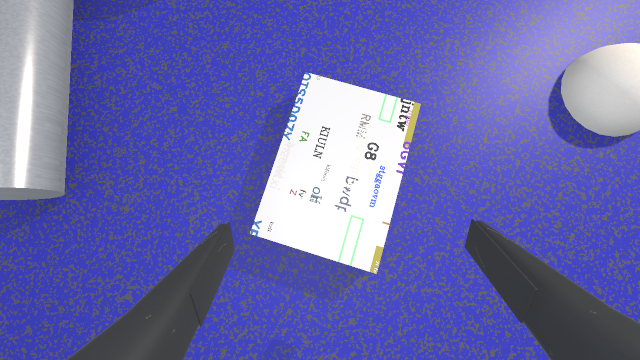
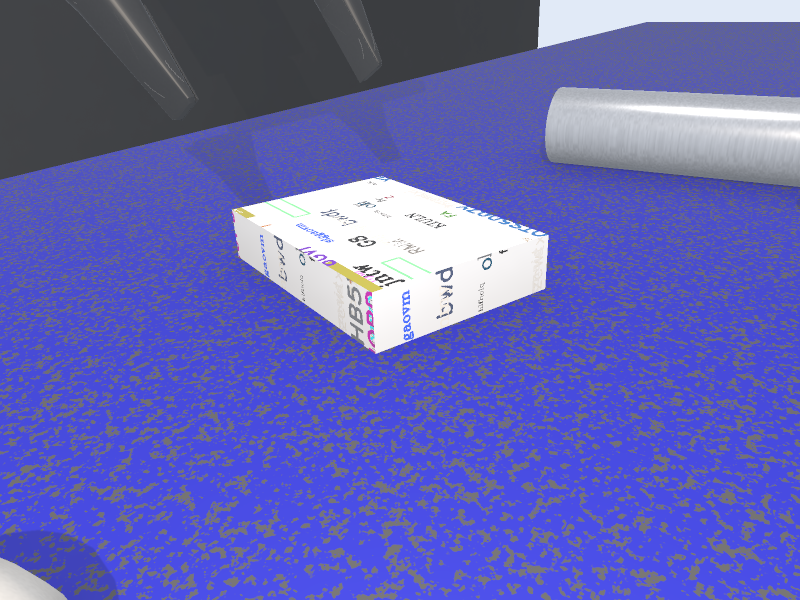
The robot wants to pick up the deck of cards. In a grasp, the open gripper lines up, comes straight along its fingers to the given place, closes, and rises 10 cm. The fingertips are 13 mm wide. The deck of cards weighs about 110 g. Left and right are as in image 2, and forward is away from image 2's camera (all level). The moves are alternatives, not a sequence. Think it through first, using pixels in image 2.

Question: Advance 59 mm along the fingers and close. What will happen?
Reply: Open fingertips: [284, 276] and [440, 202]
Their height above the table: 14 mm
Way in: clear.
The fingers overlap it by 11 mm from their tips.
Width at the pads: 76 mm
Once gripped, the pads press on it about 20° from head-on.
Weight: about 110 g
Center of mass: [379, 246]
The pads can hold that.
Answer: It's held firmly, and lifts cleanly.

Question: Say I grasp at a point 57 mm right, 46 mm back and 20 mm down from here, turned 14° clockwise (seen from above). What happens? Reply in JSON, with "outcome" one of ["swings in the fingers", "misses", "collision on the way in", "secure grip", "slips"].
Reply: Open fingertips: [345, 205] and [554, 148]
Their height above the table: 43 mm
Way in: clear.
Between the pads: nothing. They close 24 mm short of it.
Answer: {"outcome": "misses"}

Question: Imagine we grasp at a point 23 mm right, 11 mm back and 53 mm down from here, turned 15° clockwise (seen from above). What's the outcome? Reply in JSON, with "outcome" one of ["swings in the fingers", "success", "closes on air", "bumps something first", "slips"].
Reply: Open fingertips: [259, 268] and [451, 211]
Their height above the table: 10 mm
Way in: clear.
The fingers overlap it by 16 mm from their tips.
Width at the pads: 70 mm
Once gripped, the pads press on it head-on.
Weight: about 110 g
Center of mass: [379, 246]
The pads can hold that.
Answer: {"outcome": "success"}

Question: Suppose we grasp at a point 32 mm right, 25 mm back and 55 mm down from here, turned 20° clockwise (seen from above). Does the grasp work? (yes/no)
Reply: Open fingertips: [272, 287] and [481, 229]
Their height above the table: 8 mm
Way in: clear.
The fingers overlap it by 19 mm from their tips.
Width at the pads: 70 mm
Once gripped, the pads press on it head-on.
Weight: about 110 g
Center of mass: [379, 246]
The pads can hold that.
Answer: yes

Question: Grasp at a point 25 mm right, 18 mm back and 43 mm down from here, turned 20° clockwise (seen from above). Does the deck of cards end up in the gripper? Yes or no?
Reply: Open fingertips: [250, 246] and [462, 195]
Their height above the table: 20 mm
Way in: clear.
The fingers overlap it by 4 mm from their tips.
Width at the pads: 69 mm
Once gripped, the pads press on it head-on.
Weight: about 110 g
Center of mass: [379, 246]
The pads can hold that.
Answer: Yes
